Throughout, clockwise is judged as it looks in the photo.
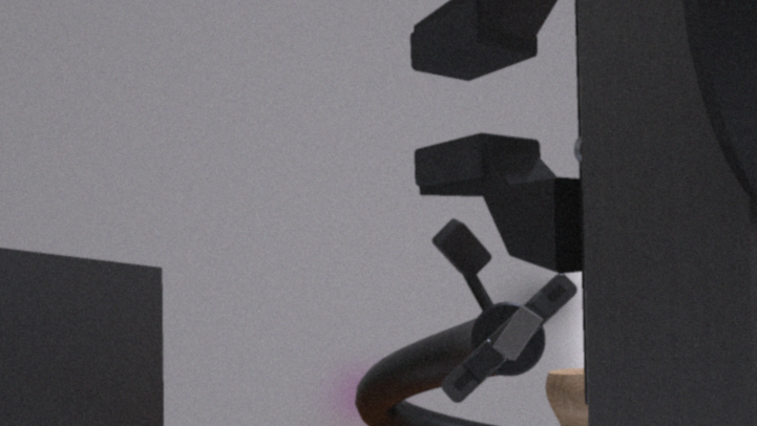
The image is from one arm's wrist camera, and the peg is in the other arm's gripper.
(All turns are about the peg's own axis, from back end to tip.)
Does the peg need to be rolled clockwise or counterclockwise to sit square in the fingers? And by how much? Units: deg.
clockwise, 12°
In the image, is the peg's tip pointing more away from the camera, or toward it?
toward
